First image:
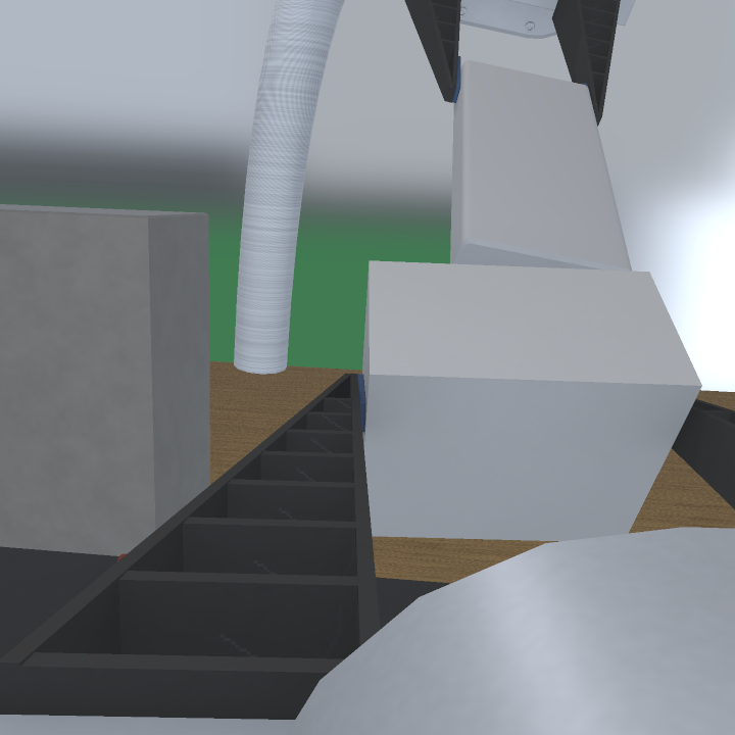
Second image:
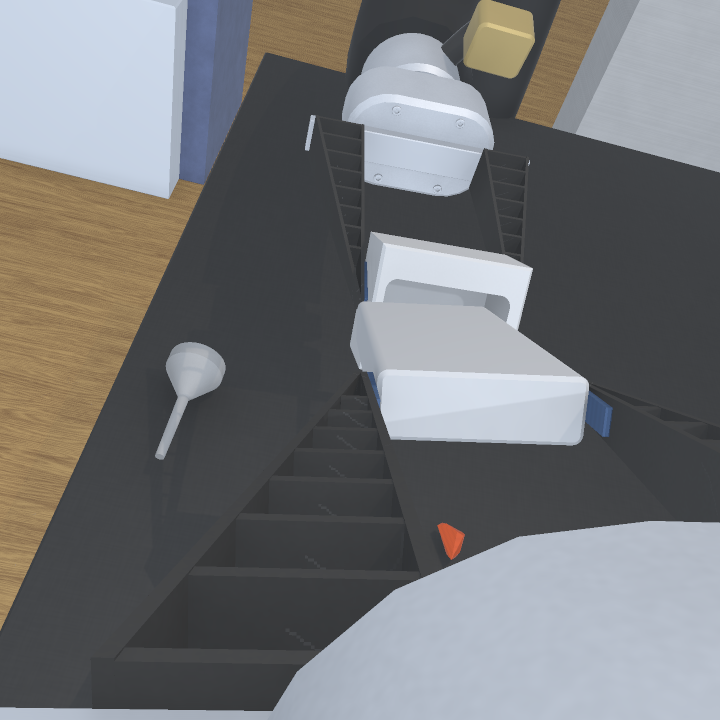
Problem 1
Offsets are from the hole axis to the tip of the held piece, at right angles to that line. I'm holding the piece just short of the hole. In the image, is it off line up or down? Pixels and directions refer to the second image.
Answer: up
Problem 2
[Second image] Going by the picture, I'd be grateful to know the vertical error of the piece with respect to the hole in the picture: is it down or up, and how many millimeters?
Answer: Up, 2 mm
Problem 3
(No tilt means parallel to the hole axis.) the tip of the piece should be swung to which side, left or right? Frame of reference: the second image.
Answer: left
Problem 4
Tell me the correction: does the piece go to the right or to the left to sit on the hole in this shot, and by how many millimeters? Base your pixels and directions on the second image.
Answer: To the right, 15 millimeters
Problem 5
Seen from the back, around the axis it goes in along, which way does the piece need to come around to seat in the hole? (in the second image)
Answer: Clockwise
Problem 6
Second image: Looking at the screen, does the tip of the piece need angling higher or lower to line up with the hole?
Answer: Higher
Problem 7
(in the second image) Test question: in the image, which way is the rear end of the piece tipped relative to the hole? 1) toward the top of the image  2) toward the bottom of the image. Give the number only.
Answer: 1
